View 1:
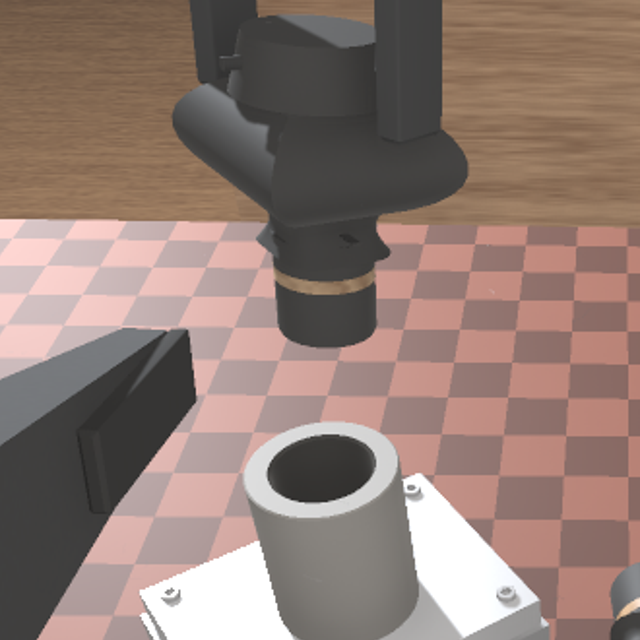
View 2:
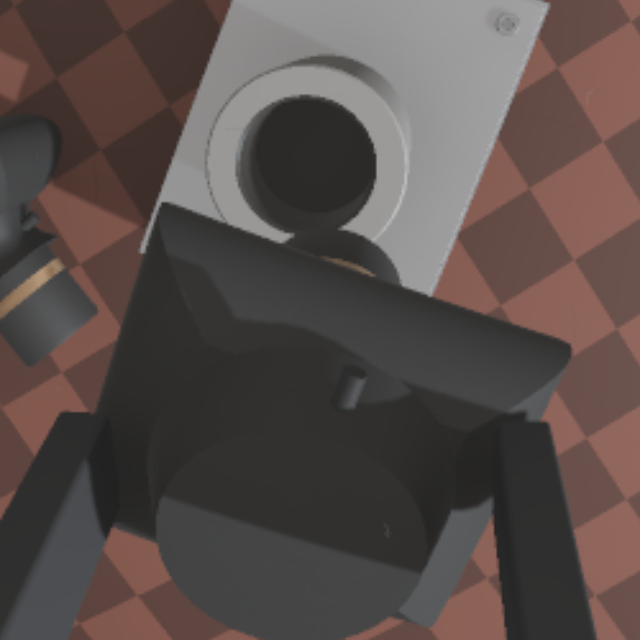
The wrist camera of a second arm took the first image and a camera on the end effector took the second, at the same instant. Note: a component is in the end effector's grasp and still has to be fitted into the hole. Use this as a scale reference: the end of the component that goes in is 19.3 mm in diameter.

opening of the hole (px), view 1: (321, 467)
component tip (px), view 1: (328, 328)
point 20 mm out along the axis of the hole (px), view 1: (305, 388)
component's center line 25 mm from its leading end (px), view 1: (321, 206)
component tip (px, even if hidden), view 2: (330, 291)
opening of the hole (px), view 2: (305, 166)
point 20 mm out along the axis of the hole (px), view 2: (289, 185)
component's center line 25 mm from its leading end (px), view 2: (316, 380)
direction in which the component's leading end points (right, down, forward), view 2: [0.00, -0.20, 0.98]
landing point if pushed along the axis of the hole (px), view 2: (343, 254)
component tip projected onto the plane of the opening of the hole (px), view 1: (345, 423)
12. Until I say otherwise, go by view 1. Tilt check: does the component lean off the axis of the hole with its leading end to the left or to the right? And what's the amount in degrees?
7° left
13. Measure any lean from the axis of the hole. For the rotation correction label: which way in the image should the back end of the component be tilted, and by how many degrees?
Left, 7°
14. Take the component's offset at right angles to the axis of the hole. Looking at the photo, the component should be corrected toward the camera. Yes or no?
Yes
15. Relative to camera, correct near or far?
Near
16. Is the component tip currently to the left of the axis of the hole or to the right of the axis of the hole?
right
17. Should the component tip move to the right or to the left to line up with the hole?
left
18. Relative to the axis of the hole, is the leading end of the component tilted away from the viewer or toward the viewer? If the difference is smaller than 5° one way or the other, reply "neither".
toward
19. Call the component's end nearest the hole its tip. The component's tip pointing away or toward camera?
toward
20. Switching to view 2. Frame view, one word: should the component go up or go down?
up
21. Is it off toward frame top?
No
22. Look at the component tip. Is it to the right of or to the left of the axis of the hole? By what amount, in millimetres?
5.8 mm right
